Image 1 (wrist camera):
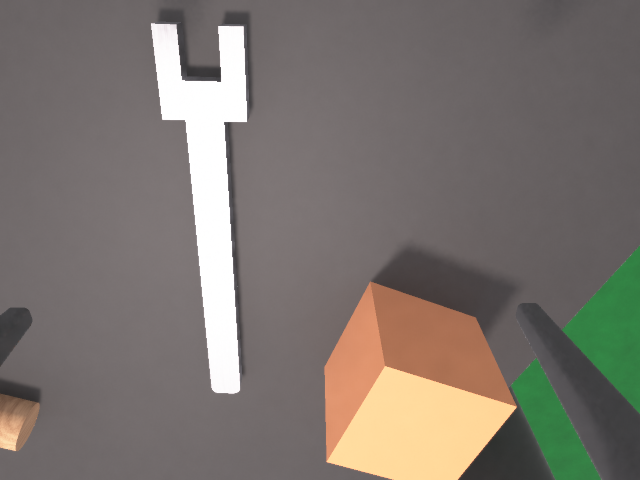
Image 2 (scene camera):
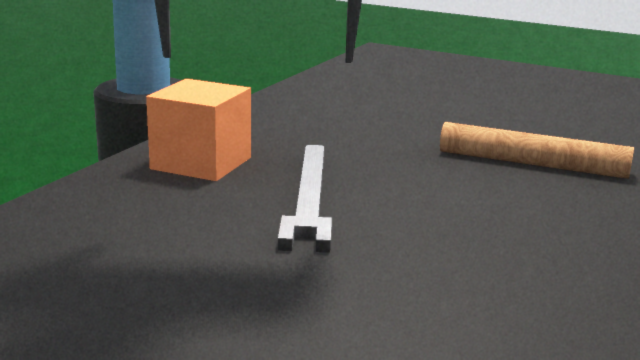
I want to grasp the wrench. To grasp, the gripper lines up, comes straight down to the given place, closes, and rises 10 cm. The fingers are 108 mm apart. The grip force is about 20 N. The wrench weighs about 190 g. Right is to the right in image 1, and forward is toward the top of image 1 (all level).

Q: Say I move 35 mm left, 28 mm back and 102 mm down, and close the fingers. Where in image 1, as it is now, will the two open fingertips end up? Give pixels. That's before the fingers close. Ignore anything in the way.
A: (86, 224) and (338, 222)

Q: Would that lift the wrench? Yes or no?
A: Yes

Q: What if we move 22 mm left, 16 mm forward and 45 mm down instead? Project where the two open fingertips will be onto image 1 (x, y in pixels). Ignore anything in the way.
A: (17, 174) and (393, 171)
